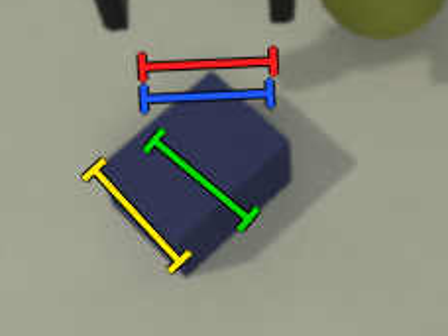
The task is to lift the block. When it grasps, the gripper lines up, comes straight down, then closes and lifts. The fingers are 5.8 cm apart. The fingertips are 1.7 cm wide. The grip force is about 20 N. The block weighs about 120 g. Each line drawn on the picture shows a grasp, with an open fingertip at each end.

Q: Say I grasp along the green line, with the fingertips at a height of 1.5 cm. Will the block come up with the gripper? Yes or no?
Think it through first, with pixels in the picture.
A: Open fingertips: (154, 140) and (248, 219)
Way in: clear.
The fingers overlap it by 2.7 cm from their tips.
Width at the pads: 5.0 cm
Once gripped, the pads press on it head-on.
Weight: about 120 g
Center of mass: (198, 173), 0.1 cm horizontally from the middle of where it's gripped
The pads can hold that.
Answer: Yes
